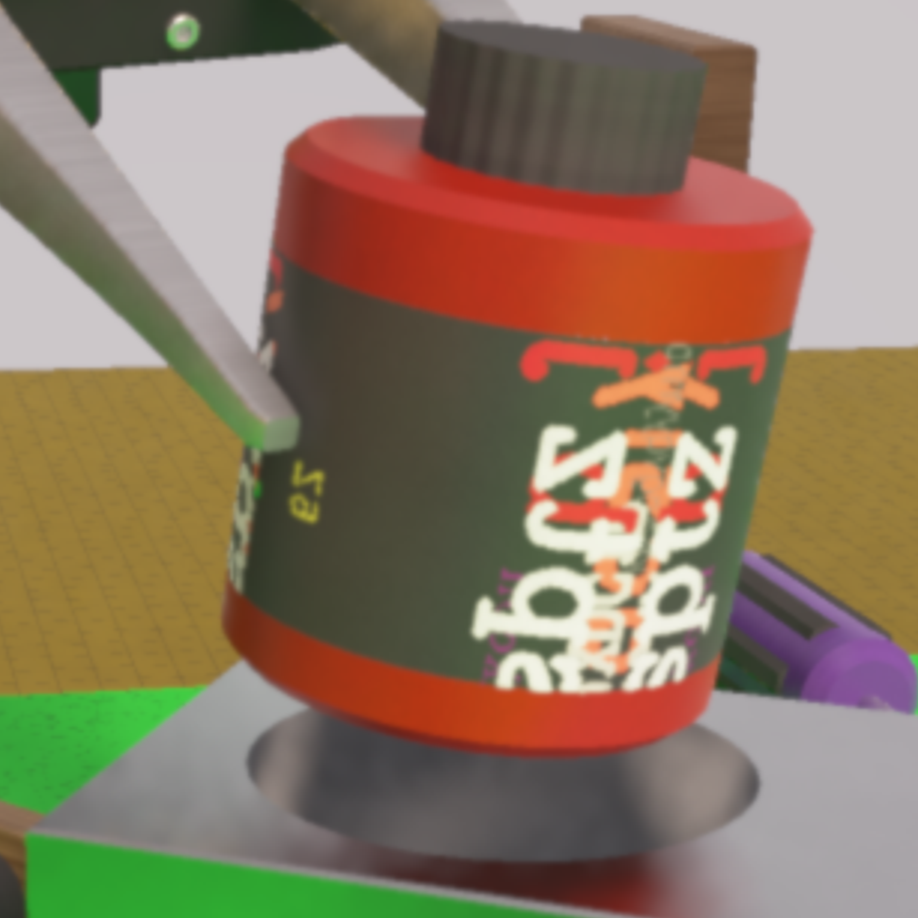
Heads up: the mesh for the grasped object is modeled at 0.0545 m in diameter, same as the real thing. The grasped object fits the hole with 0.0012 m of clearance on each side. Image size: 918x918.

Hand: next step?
Swing the grasped object's upper end 7° to the left, pivoting on its bottom. Shift the grasped object 5 mm to the right and 2 mm toward the viewer. Then slide it straight in.
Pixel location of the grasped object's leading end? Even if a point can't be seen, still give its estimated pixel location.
(462, 666)
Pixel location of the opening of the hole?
(501, 765)
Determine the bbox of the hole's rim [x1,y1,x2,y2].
[246, 685, 759, 861]
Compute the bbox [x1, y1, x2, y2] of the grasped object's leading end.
[236, 587, 688, 758]
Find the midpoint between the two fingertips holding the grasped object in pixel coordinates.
(534, 397)
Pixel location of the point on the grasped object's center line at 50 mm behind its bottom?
(543, 212)
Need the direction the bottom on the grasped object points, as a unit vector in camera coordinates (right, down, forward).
[-0.13, 0.90, 0.42]
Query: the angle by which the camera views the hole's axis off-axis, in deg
70°
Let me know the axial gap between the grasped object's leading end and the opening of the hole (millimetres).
11 mm
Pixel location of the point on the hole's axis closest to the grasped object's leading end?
(505, 673)
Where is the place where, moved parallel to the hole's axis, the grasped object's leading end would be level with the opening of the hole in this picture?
(458, 757)
